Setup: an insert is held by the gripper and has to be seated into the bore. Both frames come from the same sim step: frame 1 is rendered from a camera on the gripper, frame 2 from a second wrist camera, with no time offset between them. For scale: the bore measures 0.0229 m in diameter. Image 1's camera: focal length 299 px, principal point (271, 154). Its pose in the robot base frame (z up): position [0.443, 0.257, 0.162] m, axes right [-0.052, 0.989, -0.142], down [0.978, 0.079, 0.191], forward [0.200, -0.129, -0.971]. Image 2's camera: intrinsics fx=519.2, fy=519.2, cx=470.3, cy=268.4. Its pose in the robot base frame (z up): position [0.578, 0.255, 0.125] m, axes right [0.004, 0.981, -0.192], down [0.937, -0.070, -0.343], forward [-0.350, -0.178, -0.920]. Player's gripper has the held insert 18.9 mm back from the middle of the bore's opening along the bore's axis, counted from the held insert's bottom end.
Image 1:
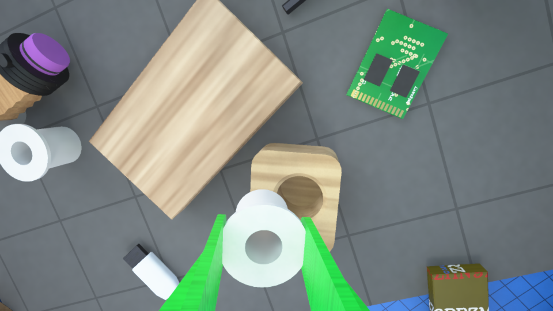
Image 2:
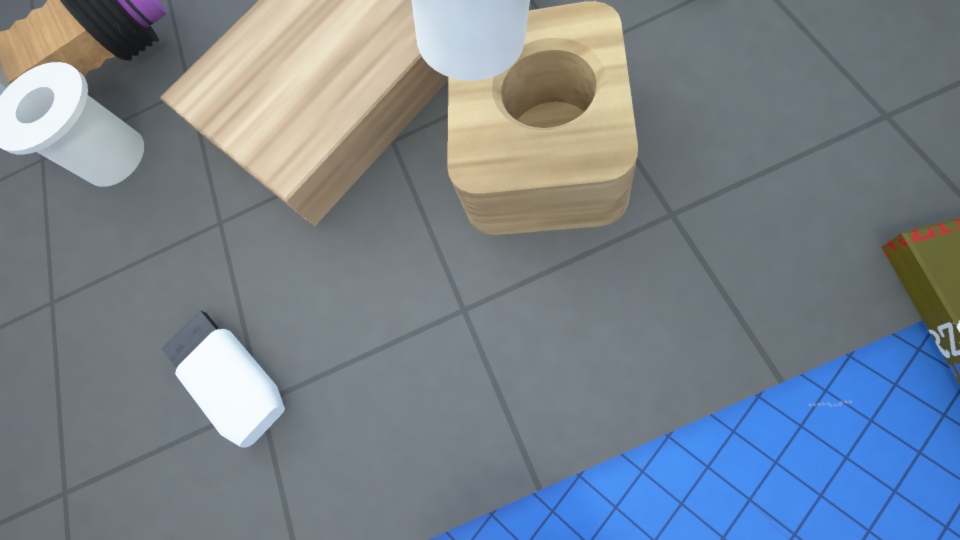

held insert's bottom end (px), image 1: (262, 214)
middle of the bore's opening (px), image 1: (299, 199)
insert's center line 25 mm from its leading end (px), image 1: (263, 243)
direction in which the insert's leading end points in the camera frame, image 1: [-0.05, -0.21, 0.98]
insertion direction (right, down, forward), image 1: [0.14, -0.19, 0.97]
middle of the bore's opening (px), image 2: (547, 82)
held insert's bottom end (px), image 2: (470, 36)
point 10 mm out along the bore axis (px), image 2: (545, 51)
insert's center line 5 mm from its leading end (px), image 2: (470, 17)
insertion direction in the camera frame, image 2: [0.19, 0.34, 0.92]
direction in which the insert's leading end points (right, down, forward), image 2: [0.00, 0.35, 0.94]
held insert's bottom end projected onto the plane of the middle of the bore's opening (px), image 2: (485, 95)
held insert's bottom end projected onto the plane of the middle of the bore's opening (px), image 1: (268, 199)
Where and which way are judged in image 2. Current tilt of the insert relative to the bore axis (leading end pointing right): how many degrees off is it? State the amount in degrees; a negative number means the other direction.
-11
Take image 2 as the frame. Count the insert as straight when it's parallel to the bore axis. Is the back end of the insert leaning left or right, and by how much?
Right, 11°
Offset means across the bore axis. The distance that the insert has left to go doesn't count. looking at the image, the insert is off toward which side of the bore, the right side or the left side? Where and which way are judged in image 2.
the left side
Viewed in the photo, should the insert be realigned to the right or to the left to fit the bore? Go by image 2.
Right
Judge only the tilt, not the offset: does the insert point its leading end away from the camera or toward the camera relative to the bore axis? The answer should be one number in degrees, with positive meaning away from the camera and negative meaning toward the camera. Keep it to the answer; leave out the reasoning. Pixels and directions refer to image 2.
1
